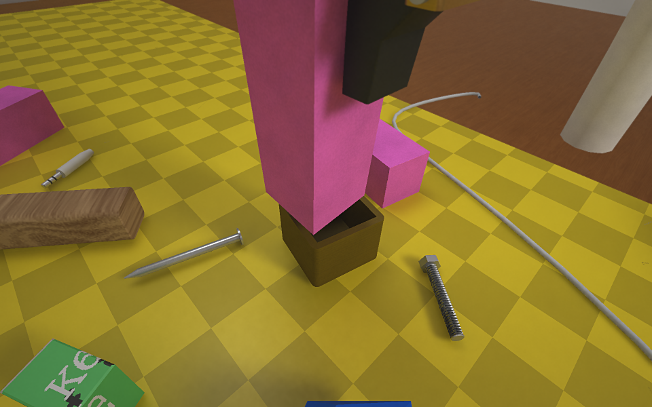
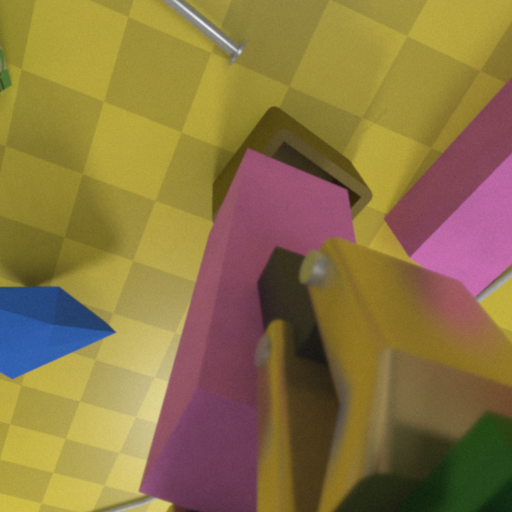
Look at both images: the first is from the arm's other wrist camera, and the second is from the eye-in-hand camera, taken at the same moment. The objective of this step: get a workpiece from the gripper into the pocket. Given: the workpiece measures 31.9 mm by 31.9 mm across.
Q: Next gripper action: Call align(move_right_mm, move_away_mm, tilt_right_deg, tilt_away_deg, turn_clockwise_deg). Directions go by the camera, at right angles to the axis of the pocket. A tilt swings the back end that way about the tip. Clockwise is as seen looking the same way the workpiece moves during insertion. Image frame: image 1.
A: align(7.1, 4.7, -1, 9, 14)
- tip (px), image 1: [315, 193]
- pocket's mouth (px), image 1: [329, 207]
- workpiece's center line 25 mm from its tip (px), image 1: [315, 153]
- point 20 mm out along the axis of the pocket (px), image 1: [331, 175]
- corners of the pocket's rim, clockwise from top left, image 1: [285, 199], [340, 179], [376, 216], [317, 242]
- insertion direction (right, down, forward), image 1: [-0.02, 0.74, 0.68]
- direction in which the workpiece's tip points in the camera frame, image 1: [-0.04, 0.62, 0.78]
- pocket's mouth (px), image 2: [291, 208]
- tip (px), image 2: [274, 212]
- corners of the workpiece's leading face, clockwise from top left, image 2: [247, 147], [347, 189], [298, 268], [209, 233]
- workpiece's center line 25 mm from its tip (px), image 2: [271, 257]
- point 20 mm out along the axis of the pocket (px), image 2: [299, 235]
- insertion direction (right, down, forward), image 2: [0.00, -0.50, 0.86]
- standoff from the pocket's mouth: 13 mm
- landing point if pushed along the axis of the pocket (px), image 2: [270, 195]
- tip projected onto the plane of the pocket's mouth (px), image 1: [315, 214]
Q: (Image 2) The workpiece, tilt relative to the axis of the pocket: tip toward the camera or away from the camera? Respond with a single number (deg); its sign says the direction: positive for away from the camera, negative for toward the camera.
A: -2.0
